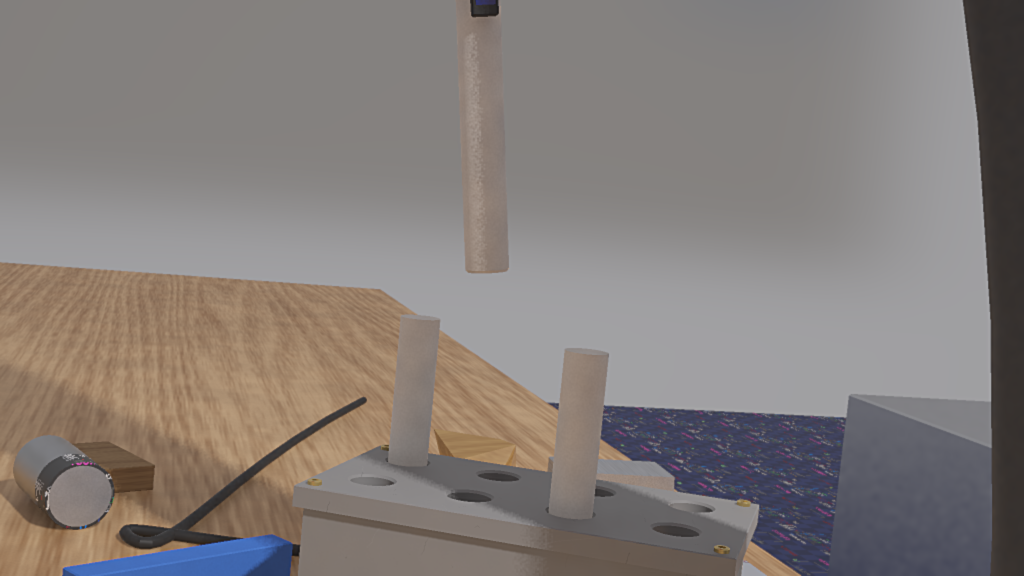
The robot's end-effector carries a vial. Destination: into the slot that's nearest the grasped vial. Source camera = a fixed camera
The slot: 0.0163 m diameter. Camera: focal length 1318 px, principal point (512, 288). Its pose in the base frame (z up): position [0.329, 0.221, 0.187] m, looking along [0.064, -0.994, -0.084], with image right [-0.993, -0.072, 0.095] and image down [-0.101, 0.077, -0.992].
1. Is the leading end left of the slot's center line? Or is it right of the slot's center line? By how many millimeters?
1.2 mm left
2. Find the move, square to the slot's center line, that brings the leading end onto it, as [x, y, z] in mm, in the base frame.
[-1.1, -0.9, 0.0]
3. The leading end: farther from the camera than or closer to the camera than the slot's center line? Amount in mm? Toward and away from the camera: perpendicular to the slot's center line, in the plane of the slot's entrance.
0.8 mm closer
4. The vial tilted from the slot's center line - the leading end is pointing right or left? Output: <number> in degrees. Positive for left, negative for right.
-7.3
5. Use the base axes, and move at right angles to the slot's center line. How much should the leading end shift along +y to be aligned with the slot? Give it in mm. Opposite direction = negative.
-0.9
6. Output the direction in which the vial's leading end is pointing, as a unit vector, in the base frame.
[-0.13, -0.03, -0.99]
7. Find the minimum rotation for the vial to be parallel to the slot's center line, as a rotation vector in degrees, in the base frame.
[1, -7, 0]
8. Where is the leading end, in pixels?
(487, 271)
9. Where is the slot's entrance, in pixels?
(469, 495)
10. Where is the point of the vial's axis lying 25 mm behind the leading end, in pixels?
(484, 201)
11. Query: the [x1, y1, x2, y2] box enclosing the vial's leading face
[467, 269, 506, 273]
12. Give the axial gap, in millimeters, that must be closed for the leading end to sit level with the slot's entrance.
81.4 mm
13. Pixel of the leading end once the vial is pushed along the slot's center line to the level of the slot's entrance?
(466, 495)
